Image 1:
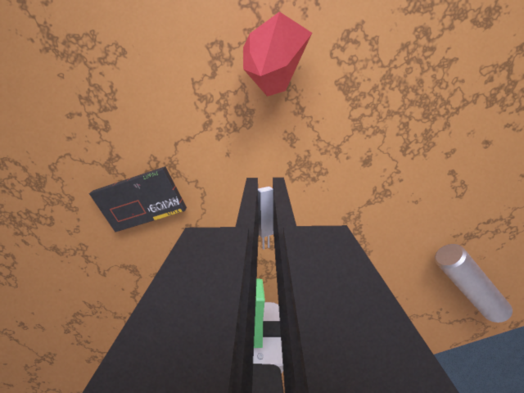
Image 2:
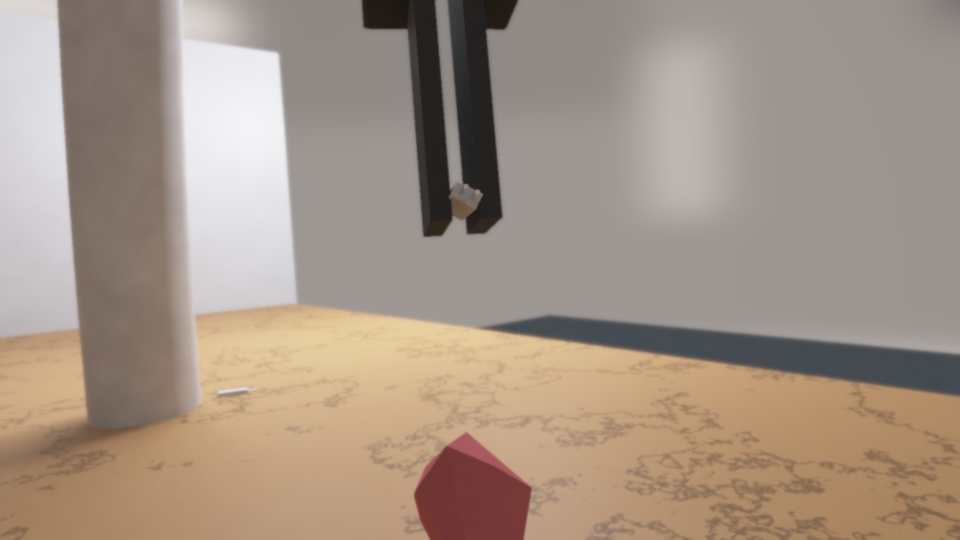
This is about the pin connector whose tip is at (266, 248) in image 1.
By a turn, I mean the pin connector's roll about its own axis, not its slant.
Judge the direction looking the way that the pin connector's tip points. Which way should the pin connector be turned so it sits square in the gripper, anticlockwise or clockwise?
clockwise
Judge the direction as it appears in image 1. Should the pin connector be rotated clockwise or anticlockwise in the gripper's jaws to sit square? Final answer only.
clockwise
